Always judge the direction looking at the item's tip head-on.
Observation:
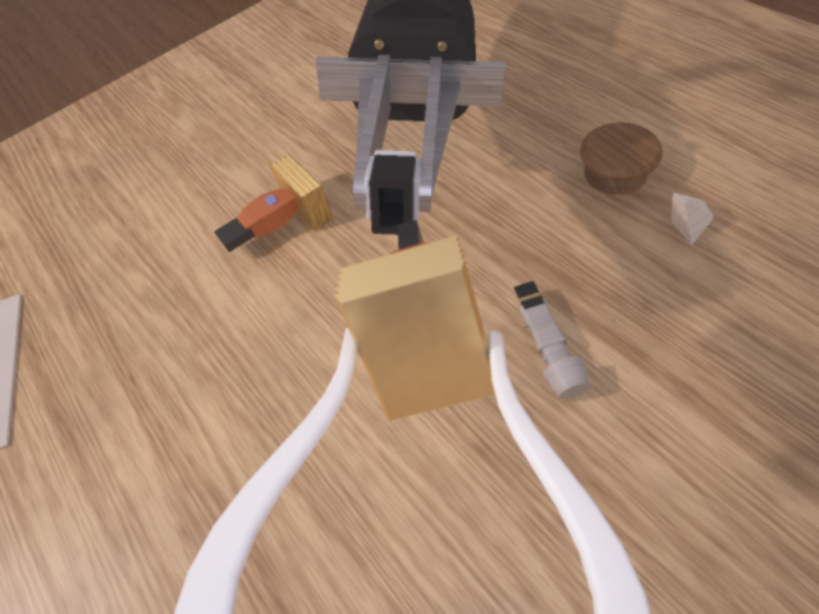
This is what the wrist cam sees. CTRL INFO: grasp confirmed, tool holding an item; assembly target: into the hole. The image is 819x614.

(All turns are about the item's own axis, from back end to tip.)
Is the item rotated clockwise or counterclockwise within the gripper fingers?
Clockwise
